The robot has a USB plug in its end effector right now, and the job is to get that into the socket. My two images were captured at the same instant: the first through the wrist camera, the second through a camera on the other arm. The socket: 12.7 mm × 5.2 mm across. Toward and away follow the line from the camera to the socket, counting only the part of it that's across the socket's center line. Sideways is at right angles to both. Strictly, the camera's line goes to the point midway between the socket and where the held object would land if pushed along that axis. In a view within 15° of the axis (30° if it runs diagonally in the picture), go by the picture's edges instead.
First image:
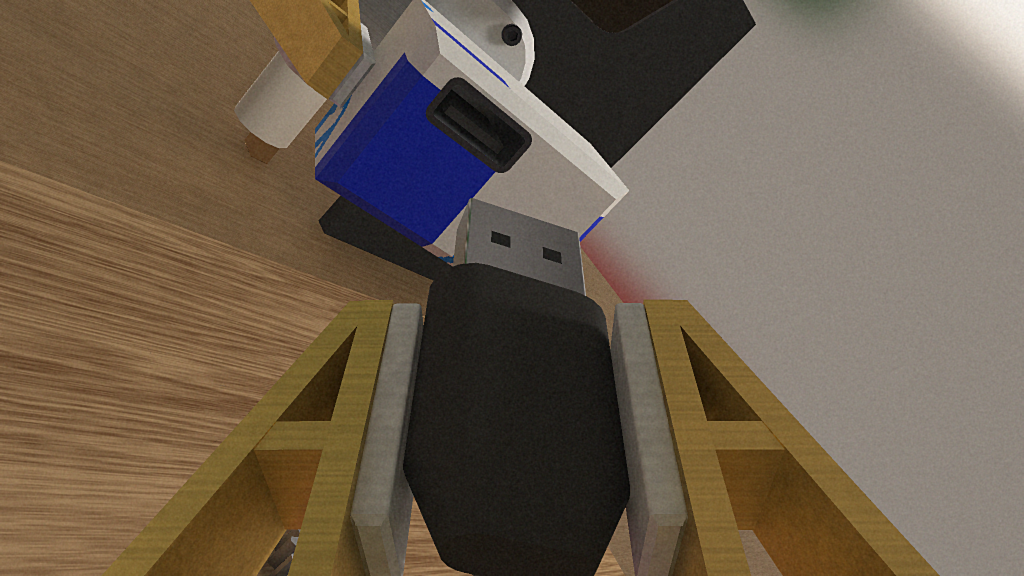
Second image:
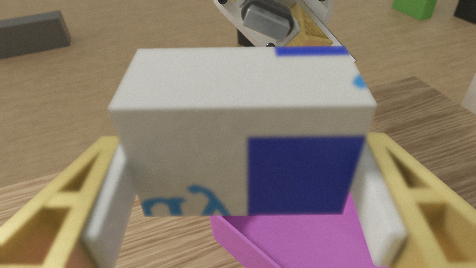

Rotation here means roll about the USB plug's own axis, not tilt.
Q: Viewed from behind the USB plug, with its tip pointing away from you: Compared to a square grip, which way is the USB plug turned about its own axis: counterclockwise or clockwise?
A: Clockwise

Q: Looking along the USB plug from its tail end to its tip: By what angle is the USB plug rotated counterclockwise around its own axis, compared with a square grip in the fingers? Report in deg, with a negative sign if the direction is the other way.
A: -21.4

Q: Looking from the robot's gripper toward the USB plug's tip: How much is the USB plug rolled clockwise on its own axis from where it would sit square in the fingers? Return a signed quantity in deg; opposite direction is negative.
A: 21.4
